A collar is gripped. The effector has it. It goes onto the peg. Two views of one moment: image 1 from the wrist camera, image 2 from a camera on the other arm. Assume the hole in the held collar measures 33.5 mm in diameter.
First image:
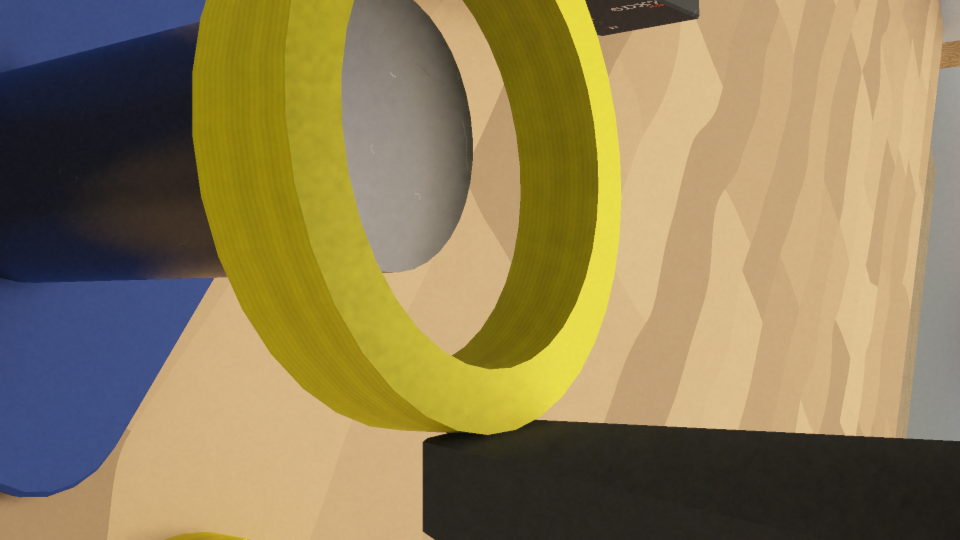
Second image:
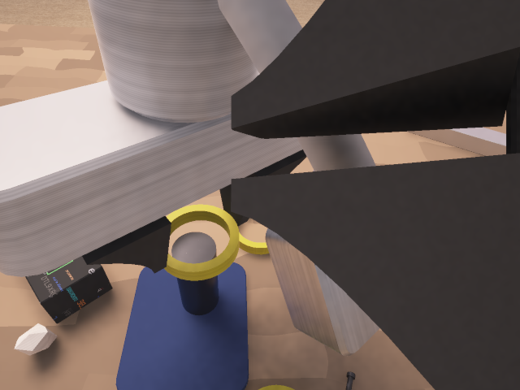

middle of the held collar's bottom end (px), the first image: [409, 155]
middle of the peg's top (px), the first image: [391, 128]
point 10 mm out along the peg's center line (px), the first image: [495, 114]
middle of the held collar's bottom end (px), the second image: [198, 244]
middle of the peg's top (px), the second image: [194, 248]
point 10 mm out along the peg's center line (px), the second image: [192, 237]
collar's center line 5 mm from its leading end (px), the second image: [197, 239]
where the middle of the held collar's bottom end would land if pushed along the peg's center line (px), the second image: [198, 247]
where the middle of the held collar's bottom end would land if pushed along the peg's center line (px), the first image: [386, 158]
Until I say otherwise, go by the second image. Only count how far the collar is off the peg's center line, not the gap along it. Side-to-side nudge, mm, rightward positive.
-2.6 mm
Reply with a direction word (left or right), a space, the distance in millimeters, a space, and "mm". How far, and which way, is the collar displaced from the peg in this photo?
right 2.6 mm
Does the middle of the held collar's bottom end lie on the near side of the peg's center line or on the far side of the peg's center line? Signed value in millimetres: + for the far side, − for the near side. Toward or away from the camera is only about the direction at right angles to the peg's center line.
0.5
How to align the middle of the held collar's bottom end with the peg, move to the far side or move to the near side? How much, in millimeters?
0.5 mm to the near side
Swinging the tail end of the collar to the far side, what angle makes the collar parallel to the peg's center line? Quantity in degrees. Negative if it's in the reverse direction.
1
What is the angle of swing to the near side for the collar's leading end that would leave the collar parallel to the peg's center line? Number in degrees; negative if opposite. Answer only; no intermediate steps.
1
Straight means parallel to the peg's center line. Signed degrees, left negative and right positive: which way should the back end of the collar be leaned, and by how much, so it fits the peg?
+2°
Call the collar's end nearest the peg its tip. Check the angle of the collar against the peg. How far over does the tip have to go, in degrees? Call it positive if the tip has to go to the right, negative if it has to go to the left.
-2°
